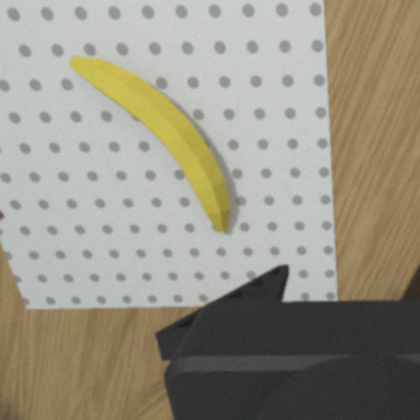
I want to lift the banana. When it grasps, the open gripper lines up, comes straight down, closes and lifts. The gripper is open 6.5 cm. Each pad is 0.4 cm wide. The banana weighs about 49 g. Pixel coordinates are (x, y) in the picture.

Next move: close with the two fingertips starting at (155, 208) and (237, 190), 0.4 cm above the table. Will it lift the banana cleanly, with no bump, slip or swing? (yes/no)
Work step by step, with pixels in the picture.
Way in: clear.
The fingers overlap it by 1.6 cm from their tips.
Width at the pads: 2.3 cm
Once gripped, the pads press on it about 10° from head-on.
Weight: about 49 g
Center of mass: (171, 139), 4.9 cm horizontally from the middle of where it's gripped
The pads can hold that.
Answer: yes
